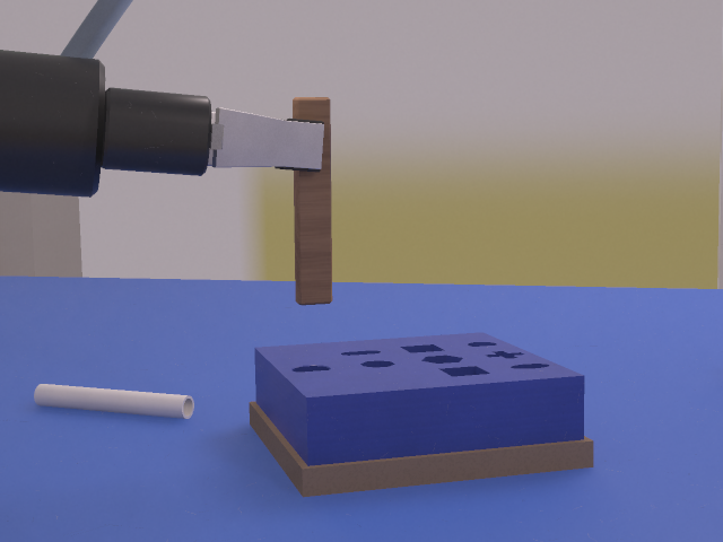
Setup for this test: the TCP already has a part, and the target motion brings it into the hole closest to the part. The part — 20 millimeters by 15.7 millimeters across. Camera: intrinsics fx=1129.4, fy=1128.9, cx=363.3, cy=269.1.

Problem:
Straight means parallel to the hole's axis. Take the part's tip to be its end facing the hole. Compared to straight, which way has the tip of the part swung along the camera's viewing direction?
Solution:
Away from the camera
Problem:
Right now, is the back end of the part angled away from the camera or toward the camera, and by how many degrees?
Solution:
Toward the camera, 3 degrees
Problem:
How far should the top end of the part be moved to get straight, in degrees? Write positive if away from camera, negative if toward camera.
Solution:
+3°
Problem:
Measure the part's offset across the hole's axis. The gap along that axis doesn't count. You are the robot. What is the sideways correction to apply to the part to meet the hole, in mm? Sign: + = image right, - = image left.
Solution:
-2 mm
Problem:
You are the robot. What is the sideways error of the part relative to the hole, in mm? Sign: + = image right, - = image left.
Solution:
+2 mm
